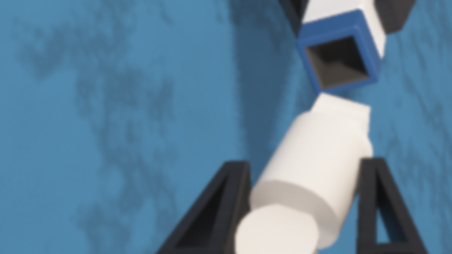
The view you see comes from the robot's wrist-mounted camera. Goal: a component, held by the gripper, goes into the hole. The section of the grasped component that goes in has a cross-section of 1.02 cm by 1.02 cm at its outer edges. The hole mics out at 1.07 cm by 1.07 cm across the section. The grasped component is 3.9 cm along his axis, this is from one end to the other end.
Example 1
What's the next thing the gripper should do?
Swing the component's back end 13° to the right and 10° toward the viewer, pivoting on its tip. Twist it 24° anticlockwise, as seen from its back end. Shift the component 4 mm to the left and 3 mm away from the viewer. Then guide it straight in.

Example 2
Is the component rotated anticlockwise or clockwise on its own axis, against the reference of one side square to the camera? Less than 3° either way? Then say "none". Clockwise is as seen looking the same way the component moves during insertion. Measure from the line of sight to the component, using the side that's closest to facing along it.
anticlockwise

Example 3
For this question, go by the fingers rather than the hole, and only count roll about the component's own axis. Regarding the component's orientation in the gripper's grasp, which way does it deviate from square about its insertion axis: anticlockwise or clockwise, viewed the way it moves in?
Clockwise

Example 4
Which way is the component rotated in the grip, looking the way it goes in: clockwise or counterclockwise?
clockwise
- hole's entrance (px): [337, 62]
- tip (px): [344, 118]
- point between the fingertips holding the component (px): [306, 178]
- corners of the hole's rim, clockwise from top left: [307, 48], [351, 37], [367, 76], [323, 87]
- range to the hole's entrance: 20.0 cm
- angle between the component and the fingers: 19°
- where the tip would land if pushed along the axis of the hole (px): [356, 57]
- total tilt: 16°
